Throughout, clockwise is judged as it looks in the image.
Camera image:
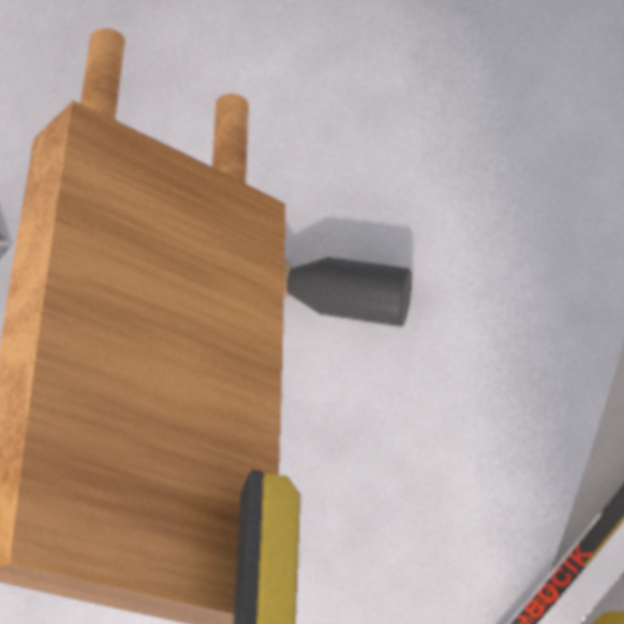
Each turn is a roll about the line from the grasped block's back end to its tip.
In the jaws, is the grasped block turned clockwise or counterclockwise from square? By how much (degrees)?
Clockwise, 31°
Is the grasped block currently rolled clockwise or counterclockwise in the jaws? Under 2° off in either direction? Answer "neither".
Clockwise
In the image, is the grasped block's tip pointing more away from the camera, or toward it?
Away
